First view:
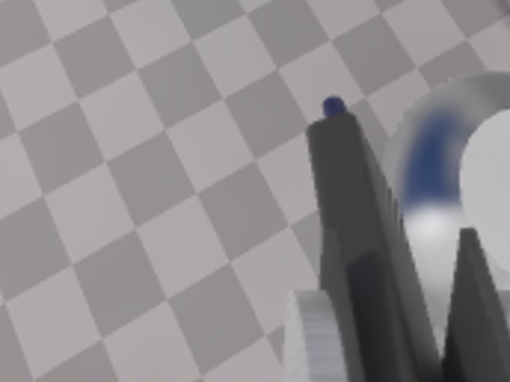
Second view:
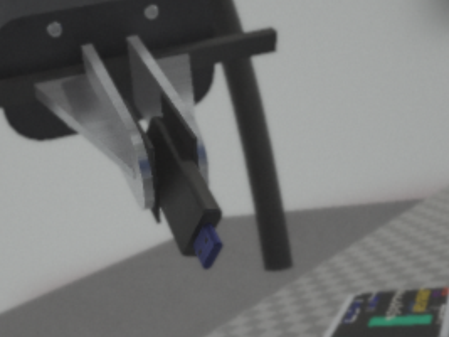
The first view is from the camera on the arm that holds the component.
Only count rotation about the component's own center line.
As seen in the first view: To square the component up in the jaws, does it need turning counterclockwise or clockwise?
Clockwise

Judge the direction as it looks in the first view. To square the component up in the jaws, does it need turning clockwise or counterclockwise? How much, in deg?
24° clockwise

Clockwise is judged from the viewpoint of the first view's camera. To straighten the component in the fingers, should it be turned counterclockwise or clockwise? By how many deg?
24° clockwise
